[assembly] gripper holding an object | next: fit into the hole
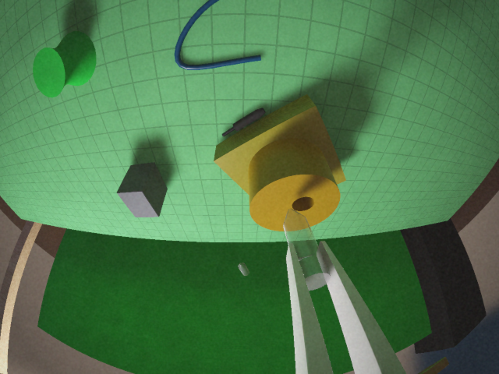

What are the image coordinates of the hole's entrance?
[303, 204]
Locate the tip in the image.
[290, 210]
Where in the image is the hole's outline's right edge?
[314, 201]
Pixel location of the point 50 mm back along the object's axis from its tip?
[304, 251]
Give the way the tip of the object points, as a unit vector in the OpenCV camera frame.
[-0.06, -0.51, 0.86]
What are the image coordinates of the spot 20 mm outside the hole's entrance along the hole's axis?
[307, 221]
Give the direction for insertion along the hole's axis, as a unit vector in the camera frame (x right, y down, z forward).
[-0.03, -0.74, 0.68]
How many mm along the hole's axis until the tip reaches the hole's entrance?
10.0 mm
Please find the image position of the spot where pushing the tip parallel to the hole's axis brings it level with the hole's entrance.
[288, 202]
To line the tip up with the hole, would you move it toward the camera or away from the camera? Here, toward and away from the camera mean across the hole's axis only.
away
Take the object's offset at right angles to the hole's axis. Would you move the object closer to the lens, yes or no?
No
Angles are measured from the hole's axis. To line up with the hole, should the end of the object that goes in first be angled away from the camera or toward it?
toward
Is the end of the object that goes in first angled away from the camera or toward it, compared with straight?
away
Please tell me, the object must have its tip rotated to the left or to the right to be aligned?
To the right.
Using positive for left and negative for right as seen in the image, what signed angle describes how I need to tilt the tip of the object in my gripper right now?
-7°
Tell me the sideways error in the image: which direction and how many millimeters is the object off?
Left, 13.3 mm
